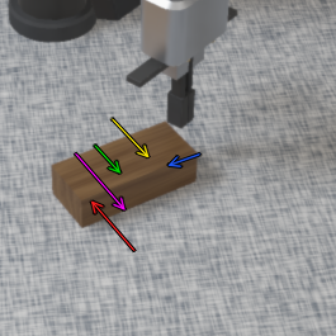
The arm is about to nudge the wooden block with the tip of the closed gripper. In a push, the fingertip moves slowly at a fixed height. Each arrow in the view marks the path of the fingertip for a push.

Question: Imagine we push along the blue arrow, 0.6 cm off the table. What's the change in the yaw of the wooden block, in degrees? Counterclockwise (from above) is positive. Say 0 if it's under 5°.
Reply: 0
